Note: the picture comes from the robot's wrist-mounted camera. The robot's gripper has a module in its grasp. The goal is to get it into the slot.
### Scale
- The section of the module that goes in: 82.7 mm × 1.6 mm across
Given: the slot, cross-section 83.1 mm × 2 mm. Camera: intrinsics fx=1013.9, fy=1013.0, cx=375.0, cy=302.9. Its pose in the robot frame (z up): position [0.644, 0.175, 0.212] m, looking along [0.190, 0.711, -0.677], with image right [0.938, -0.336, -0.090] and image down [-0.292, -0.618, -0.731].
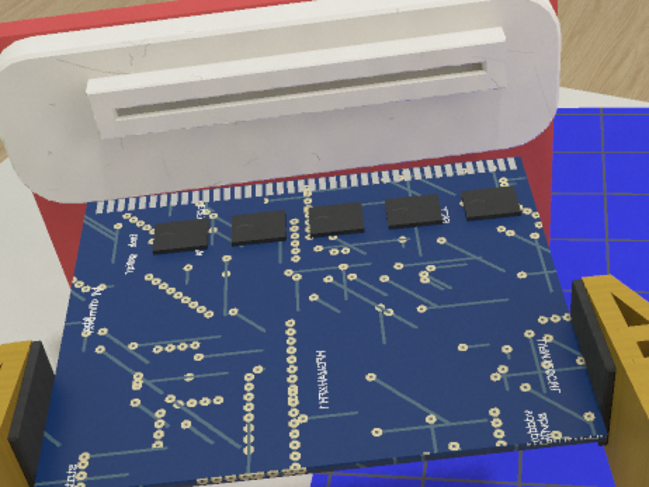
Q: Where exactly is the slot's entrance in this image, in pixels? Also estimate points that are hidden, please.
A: (300, 90)
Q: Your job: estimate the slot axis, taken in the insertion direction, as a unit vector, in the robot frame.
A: [0.25, 0.97, 0.00]
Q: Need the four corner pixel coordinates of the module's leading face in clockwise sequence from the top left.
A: (97, 200), (510, 156), (510, 163), (99, 206)
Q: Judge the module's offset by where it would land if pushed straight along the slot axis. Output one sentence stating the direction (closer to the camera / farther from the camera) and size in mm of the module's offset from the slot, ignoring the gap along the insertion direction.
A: The module is 5.0 mm closer to the camera.
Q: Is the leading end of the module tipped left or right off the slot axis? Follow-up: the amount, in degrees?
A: 0°
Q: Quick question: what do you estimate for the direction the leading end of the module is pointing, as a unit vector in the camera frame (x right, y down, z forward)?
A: [-0.08, -0.70, 0.71]
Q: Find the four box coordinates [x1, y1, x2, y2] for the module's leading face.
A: [97, 156, 510, 206]
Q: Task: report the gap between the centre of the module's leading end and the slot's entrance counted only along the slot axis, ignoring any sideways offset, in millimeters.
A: 42.0 mm
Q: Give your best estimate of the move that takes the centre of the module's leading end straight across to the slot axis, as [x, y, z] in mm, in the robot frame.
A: [-0.1, 0.0, -5.0]
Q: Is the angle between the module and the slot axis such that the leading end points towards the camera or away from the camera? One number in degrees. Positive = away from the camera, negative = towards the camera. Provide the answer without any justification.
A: -2
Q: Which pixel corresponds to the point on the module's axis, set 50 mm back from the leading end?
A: (316, 379)
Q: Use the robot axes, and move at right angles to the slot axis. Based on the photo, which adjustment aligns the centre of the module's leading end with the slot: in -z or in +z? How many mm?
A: -z, 5.0 mm
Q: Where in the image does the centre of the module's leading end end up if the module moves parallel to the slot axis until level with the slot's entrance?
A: (297, 71)
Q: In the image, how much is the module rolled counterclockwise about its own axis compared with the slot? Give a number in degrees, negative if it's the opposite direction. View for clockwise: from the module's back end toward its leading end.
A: -1
